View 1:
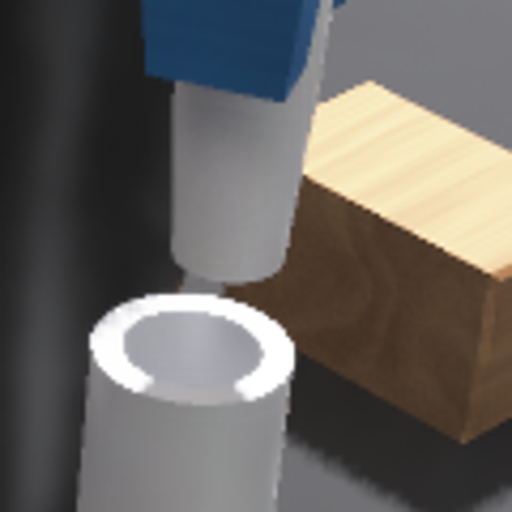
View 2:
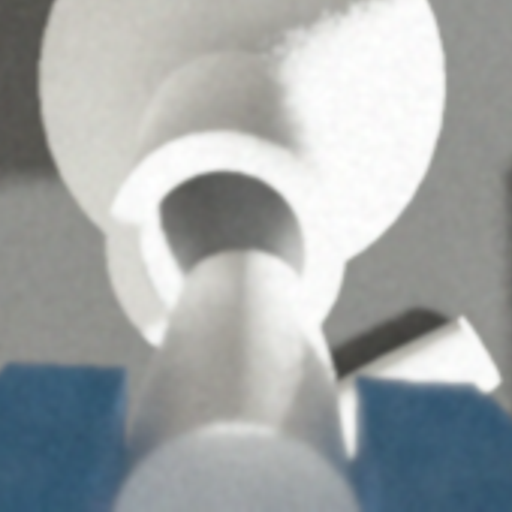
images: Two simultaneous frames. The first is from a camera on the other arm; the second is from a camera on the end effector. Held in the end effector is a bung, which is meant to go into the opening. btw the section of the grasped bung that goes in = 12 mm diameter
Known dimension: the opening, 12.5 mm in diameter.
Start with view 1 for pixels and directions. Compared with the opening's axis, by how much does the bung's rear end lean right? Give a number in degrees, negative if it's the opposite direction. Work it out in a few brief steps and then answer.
Tip at [227, 253]
10 mm back along its center line: [239, 151]
If it were straight, that would be at [239, 151]
The difference has a component of 0.2 px left
At about 11.9 px/mm, that's 0.2 / 11.9 = 0.0 mm
Its rear end leans asin(0.0 / 10) = 0° that way
=> 0
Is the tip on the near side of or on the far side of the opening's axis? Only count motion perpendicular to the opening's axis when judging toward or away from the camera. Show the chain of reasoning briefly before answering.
View 1: tip at [227, 253], opening at [192, 348]
View 2: tip at [241, 320], opening at [224, 250]
Let g be the gap along the axis, d the offset away from view 1's camera, and s the offset to the right in view 1
s ≈ 2.1 mm
In view 1 it looks 8.4 mm out along the axis: 0.84 g + 0.54 d = 8.4
In view 2 it looks 1.6 mm across the axis (right is positive): 0.96 d + 0.3 s = 1.6
Solving: g = 9.4 mm, d = 1.0 mm
=> far side
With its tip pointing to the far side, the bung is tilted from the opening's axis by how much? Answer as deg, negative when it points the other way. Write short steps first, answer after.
Tip at [227, 253]
10 mm back along its center line: [239, 151]
If it were straight, that would be at [239, 151]
The difference has a component of 0.7 px to the far side
At about 5.89 px/mm, that's 0.7 / 5.89 = 0.1 mm
Its rear end leans asin(0.1 / 10) = 1° that way, so its tip points to the near side
=> -1
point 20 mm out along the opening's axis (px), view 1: [214, 147]
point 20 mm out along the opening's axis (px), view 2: [214, 353]
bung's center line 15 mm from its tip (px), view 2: [239, 412]
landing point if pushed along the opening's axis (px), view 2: [244, 275]
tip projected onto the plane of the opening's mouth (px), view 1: [217, 344]
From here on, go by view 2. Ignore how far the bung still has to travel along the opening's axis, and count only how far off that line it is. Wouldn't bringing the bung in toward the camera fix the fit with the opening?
Yes
